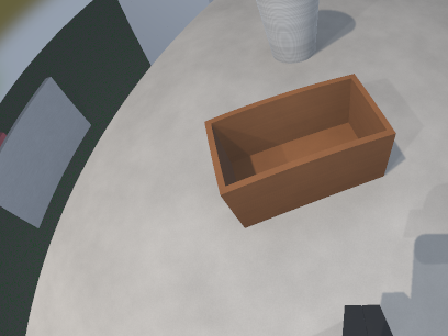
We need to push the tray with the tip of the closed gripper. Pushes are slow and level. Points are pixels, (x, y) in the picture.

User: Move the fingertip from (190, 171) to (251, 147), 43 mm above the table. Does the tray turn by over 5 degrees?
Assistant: No
